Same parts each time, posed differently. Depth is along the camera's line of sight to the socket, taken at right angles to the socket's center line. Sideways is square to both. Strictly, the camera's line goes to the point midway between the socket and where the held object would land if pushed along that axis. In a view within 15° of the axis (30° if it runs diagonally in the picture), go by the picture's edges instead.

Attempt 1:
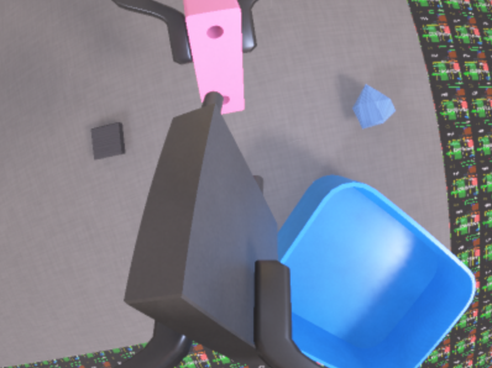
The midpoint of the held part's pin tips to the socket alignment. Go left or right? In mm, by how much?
left, 0.1 mm

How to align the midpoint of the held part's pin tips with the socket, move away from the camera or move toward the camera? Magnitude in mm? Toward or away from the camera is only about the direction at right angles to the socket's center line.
0.0 mm

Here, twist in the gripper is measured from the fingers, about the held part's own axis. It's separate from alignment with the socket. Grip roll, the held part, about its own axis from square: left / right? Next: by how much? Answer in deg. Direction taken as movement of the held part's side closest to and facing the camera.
left, 17°

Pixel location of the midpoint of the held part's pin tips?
(237, 142)

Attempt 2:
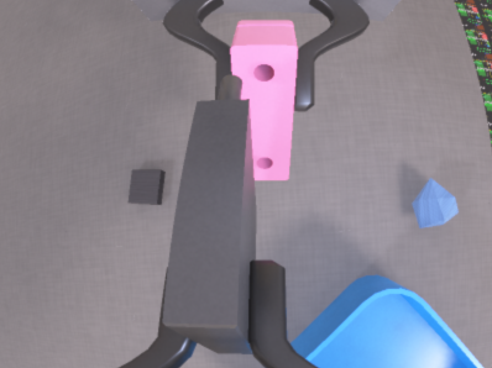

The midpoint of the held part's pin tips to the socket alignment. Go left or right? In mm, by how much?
right, 8.0 mm

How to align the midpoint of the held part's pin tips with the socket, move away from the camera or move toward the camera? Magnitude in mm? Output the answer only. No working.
away, 0.8 mm

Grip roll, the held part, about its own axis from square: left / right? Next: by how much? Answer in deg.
0°

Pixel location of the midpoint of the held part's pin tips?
(237, 128)

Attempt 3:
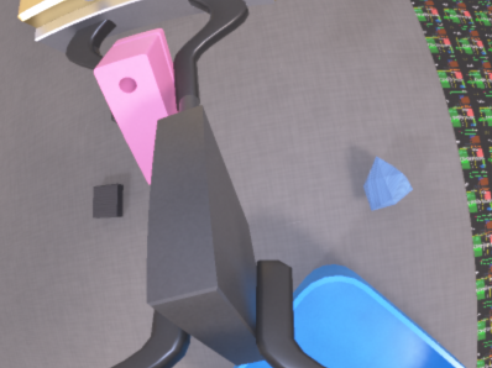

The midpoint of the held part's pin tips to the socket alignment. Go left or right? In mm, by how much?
left, 20.7 mm

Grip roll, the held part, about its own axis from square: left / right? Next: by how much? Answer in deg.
left, 10°

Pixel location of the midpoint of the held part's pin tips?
(207, 147)

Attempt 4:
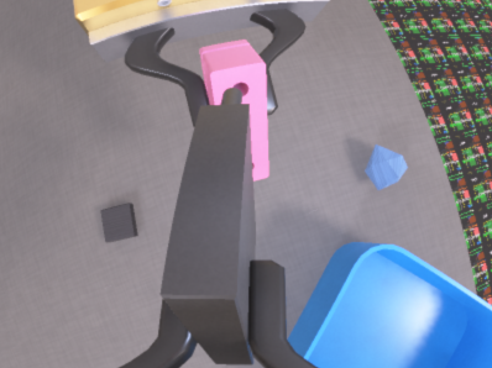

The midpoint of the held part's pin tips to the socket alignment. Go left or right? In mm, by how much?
right, 3.5 mm

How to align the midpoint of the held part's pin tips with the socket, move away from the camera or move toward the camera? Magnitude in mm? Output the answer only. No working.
away, 7.6 mm

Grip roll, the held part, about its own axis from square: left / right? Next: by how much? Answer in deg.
0°

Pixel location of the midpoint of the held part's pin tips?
(237, 142)

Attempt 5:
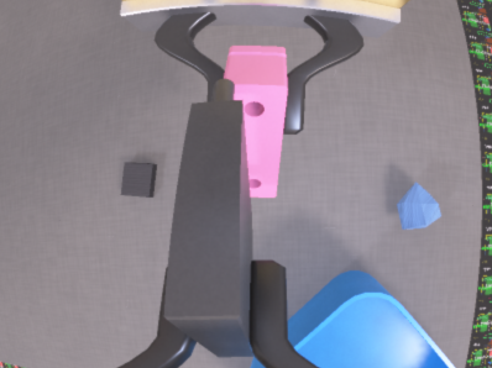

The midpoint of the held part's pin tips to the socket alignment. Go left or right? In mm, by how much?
right, 7.6 mm

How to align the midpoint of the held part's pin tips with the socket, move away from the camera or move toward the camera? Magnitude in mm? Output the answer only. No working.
away, 8.0 mm

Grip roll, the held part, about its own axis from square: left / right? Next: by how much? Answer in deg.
0°

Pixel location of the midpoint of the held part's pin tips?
(230, 132)

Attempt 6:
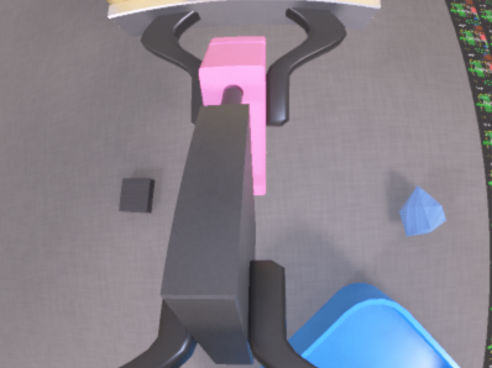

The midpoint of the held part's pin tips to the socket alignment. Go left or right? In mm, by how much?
0.0 mm

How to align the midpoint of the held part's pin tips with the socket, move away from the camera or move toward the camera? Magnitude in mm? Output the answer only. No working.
0.0 mm

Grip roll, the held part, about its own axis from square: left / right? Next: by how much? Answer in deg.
0°

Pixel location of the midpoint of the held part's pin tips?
(237, 142)

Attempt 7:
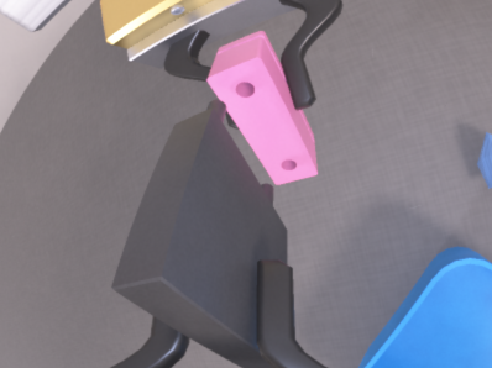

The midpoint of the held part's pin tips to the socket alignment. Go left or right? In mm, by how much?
right, 7.4 mm

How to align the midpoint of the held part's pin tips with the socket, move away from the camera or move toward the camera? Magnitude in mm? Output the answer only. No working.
toward, 2.2 mm

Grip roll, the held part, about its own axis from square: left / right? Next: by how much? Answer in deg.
left, 23°

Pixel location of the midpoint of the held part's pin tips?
(244, 150)

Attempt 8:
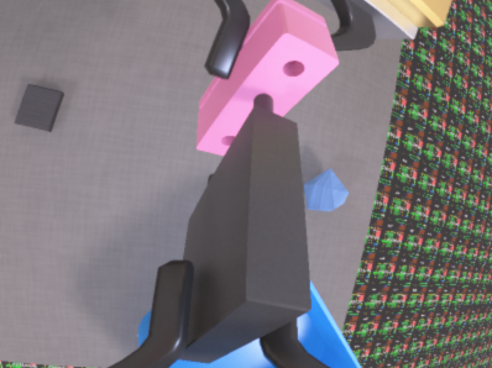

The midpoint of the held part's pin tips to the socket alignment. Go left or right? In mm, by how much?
right, 6.5 mm

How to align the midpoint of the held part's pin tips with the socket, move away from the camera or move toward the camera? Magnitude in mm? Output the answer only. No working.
toward, 10.7 mm

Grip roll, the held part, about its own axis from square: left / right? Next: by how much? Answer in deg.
right, 28°

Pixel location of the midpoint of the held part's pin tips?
(236, 142)
